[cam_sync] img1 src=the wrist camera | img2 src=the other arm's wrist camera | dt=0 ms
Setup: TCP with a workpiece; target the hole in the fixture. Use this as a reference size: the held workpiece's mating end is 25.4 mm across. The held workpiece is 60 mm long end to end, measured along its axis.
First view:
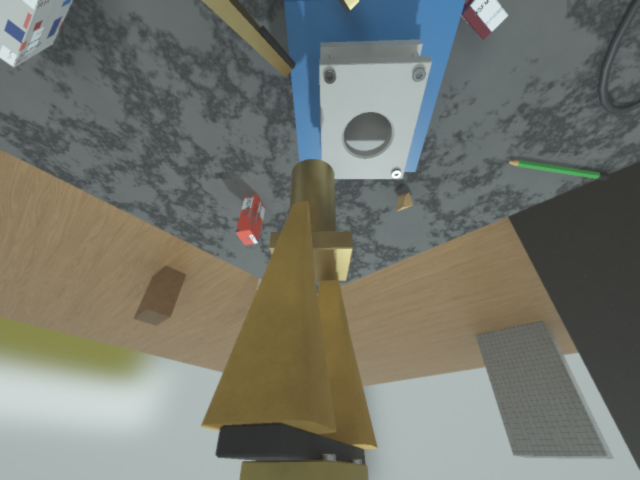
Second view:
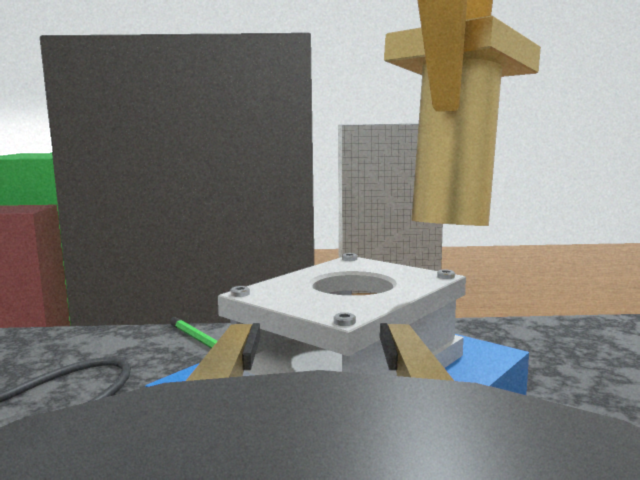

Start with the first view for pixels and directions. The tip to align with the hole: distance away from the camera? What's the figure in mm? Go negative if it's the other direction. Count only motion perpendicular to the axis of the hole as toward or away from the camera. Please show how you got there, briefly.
The first view: tip at [312, 174], hole at [367, 136]
The second view: tip at [449, 223], hole at [352, 282]
Let g be the gap along the axis, d the offset away from the first view's camera, and s the offset to the right in the first view
s ≈ -33.9 mm
In the first view it looks 14.6 mm out along the axis: 0.53 g + 0.83 d + 0.14 s = 14.6
In the second view it looks 20.0 mm out along the axis: 0.96 g + 0.23 d + 0.15 s = 20.0
Solving: g = 24.3 mm, d = 7.8 mm
Answer: -7.8
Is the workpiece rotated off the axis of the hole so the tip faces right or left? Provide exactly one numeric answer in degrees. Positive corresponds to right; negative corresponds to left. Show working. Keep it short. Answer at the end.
Tip at [312, 174]
30 mm back along its center line: [312, 216]
If it were straight, that would be at [310, 210]
The difference has a component of 1.0 px right
At about 1.84 px/mm, that's 1.0 / 1.84 = 0.5 mm
Its rear end leans asin(0.5 / 30) = 1° that way, so its tip points left
Answer: -1
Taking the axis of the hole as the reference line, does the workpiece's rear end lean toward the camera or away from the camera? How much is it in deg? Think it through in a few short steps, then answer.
If it were straight, the workpiece would be seen about 38° from end-on
It's seen about 47° from end-on
Its rear end leans 47 - 38 = 9° away from the camera, so its tip points toward the camera
Answer: away, 9°
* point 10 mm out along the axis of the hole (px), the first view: [369, 145]
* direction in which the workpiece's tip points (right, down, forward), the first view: [0.00, -0.87, 0.49]
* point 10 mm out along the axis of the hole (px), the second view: [352, 256]
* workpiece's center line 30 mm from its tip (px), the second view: [456, 132]
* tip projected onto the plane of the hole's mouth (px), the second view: [447, 292]
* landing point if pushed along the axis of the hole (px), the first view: [314, 150]
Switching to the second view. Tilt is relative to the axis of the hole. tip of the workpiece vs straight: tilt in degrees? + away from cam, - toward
-8°
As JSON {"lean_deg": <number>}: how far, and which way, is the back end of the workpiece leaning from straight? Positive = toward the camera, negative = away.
{"lean_deg": -8}
